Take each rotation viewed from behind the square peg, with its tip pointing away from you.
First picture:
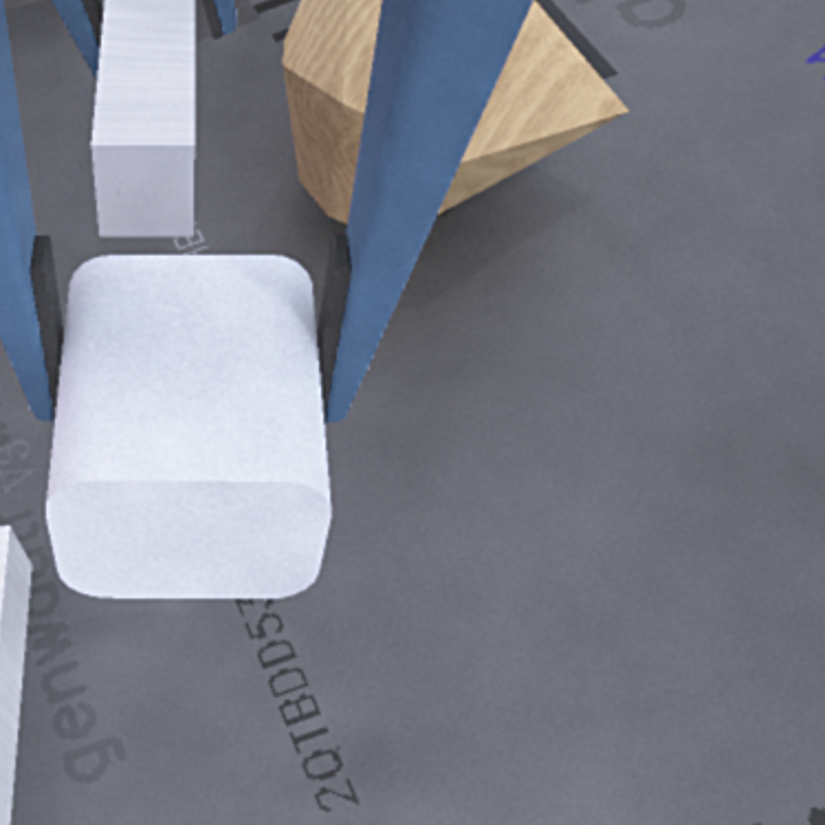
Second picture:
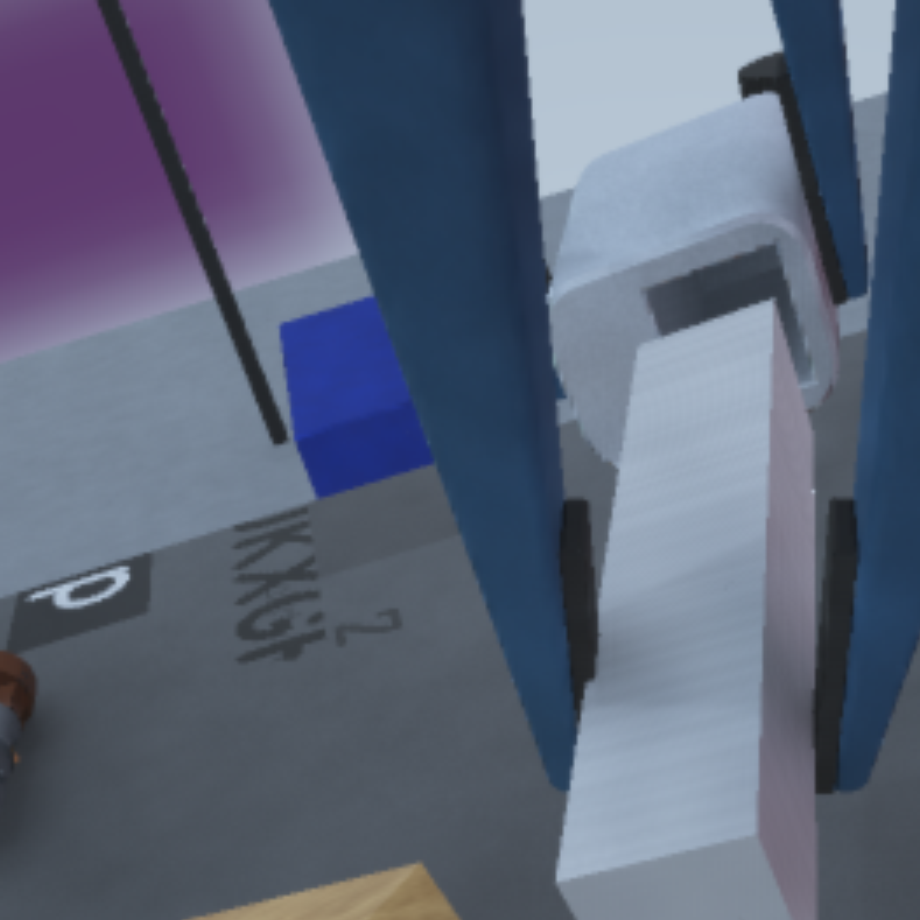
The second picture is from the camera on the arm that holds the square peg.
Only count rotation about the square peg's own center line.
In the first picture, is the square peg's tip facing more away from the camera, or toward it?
toward
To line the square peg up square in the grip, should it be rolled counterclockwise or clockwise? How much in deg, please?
19° clockwise
